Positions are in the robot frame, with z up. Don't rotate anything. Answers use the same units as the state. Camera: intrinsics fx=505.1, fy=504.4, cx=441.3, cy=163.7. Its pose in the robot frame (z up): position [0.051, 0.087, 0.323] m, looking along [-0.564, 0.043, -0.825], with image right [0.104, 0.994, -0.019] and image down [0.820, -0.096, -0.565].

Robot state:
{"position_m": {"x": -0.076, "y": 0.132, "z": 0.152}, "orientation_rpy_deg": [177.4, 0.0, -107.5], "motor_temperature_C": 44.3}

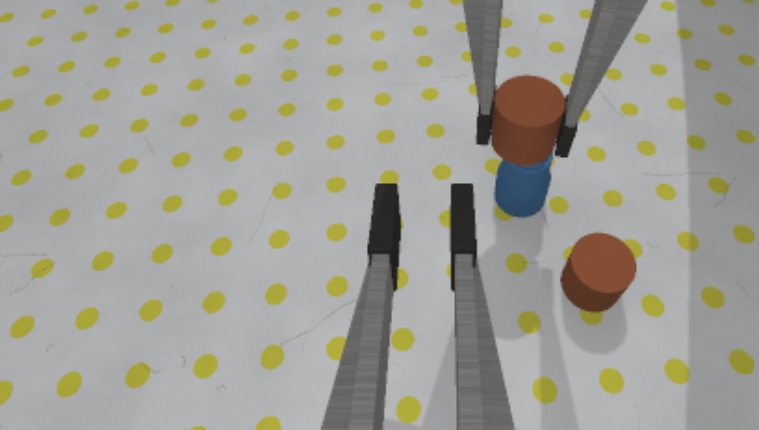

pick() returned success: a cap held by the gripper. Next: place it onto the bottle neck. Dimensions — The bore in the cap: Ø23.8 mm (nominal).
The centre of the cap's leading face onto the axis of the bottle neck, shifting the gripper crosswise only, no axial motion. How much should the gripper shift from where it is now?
{"x": -0.004, "y": 0.005, "z": 0.000}
